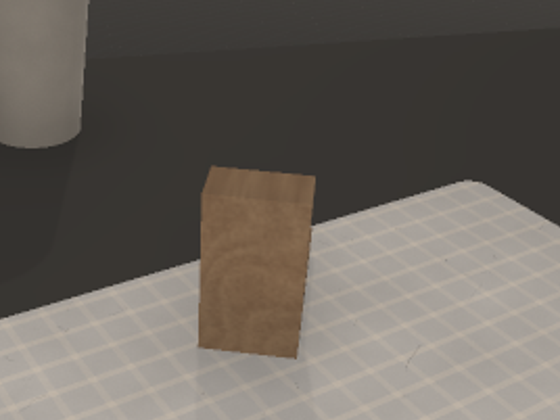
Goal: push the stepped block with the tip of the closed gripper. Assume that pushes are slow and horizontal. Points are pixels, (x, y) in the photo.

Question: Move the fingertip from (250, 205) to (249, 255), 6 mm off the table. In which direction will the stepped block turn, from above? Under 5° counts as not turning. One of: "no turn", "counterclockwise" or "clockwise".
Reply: no turn
